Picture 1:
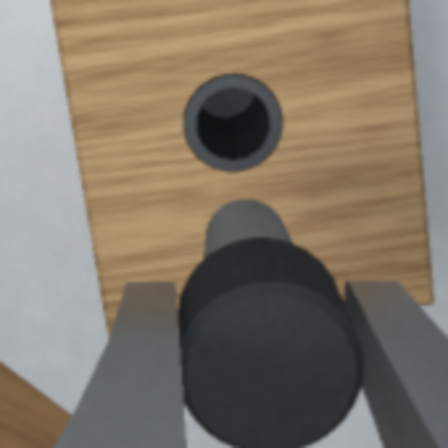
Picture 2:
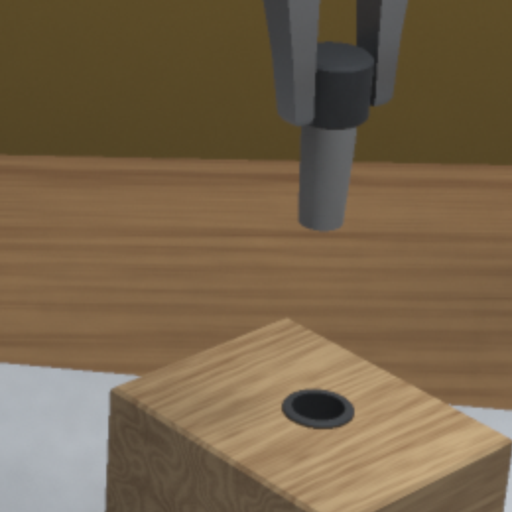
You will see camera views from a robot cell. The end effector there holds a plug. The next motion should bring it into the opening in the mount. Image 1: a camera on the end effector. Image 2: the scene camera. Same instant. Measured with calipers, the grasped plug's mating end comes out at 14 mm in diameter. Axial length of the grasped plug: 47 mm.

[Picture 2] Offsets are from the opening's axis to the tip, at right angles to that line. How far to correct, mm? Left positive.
-3.9 mm

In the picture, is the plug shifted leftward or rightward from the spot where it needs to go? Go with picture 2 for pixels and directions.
It's shifted leftward.

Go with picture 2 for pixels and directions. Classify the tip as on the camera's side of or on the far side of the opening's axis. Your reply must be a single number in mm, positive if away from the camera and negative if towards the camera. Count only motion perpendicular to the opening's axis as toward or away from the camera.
+5.3

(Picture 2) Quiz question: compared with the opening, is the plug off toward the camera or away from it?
Away from it

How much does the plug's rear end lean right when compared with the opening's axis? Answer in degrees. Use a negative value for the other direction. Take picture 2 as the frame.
0

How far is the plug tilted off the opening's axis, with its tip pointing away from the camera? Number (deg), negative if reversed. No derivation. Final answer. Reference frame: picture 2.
0
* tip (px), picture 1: (245, 237)
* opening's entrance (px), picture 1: (233, 124)
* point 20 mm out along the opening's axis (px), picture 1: (238, 146)
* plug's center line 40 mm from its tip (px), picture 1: (265, 347)
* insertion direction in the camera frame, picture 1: [0.04, -0.26, 0.97]
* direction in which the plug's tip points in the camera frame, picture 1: [0.04, -0.26, 0.97]
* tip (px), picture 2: (320, 221)
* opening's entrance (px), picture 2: (318, 406)
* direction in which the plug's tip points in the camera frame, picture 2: [-0.05, 0.89, 0.44]
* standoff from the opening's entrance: 52.8 mm
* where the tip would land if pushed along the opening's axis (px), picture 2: (304, 395)
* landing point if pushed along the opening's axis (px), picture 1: (230, 156)

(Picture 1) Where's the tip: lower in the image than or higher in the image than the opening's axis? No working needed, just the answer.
lower

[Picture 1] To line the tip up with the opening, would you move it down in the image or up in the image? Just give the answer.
up
